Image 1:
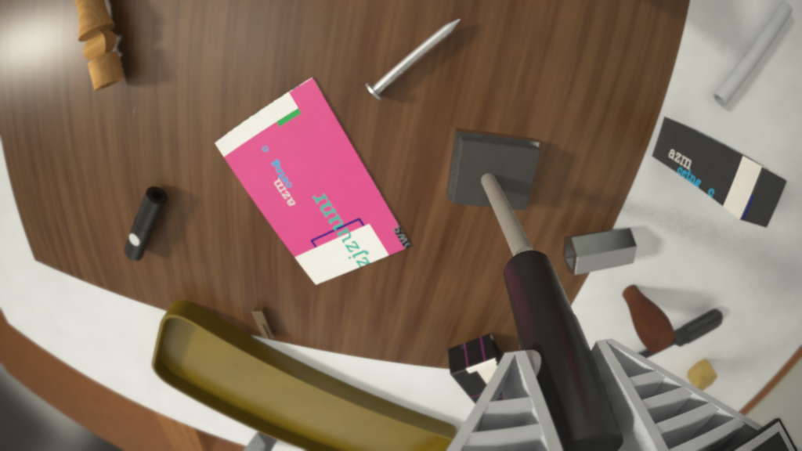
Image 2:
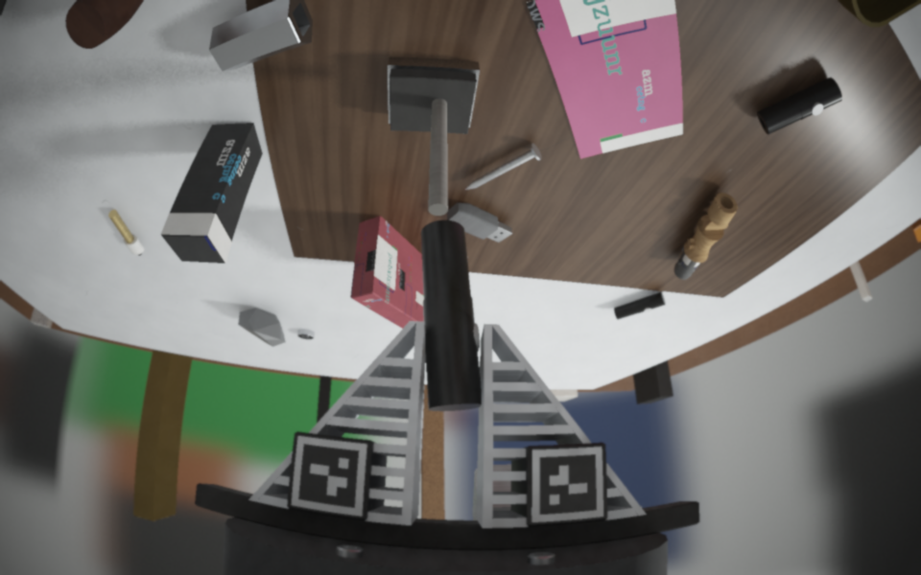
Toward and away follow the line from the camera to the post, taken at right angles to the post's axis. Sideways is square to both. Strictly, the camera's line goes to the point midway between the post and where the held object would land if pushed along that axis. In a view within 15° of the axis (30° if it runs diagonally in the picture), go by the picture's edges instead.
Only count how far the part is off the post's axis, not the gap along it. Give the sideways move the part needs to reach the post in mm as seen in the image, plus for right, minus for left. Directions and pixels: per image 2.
-1.4 mm
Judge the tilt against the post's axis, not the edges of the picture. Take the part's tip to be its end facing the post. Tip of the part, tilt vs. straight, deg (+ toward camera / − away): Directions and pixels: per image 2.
1.7°
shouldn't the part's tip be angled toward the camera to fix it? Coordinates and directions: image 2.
no
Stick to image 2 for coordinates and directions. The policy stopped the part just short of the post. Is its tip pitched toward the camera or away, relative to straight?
Its tip is pitched toward the camera.
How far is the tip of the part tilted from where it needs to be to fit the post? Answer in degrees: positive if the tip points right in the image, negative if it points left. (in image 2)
-3.4°
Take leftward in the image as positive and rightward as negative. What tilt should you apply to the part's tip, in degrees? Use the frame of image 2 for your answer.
-3.4°
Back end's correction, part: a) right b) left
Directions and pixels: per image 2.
b
